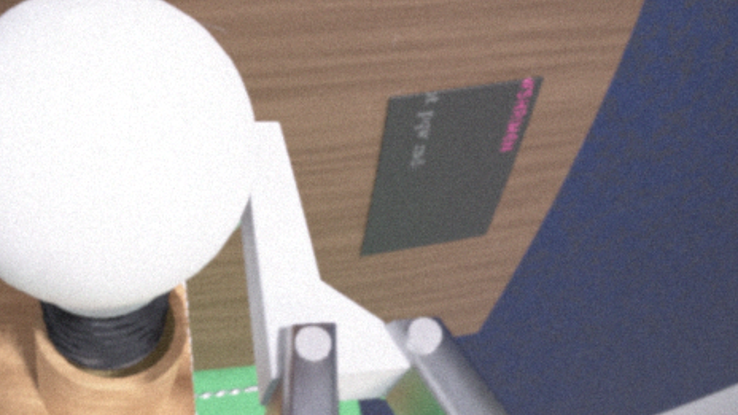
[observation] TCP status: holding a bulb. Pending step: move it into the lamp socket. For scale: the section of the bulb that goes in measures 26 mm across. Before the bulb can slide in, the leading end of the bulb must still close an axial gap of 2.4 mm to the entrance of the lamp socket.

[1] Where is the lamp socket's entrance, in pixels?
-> [111, 321]
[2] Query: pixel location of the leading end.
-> [106, 318]
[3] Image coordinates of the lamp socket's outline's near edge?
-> [105, 378]
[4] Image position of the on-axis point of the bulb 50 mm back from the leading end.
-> [96, 169]
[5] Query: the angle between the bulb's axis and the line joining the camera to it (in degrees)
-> 26.8°
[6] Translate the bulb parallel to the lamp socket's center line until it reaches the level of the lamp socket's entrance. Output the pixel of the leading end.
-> [105, 323]
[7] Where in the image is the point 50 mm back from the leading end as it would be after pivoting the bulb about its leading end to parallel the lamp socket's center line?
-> [122, 160]
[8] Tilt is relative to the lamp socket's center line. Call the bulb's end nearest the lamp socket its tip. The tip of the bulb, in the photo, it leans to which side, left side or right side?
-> right
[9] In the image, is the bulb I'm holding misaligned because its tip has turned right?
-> Yes
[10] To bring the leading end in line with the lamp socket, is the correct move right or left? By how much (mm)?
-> Right, 1.2 mm
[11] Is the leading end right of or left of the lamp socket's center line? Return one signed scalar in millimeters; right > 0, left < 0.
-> -1.2
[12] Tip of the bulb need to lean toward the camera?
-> Yes
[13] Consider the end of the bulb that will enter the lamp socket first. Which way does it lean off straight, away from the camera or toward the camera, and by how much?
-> Away from the camera, 2.8°
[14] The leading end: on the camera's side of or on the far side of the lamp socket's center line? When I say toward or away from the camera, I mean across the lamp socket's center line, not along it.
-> Camera's side
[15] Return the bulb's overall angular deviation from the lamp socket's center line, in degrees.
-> 5.2°
